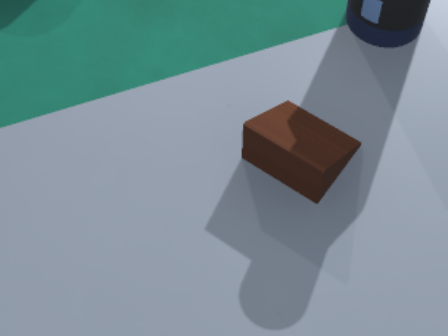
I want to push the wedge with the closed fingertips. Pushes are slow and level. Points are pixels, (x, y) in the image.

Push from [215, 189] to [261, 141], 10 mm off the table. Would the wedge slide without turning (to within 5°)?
No
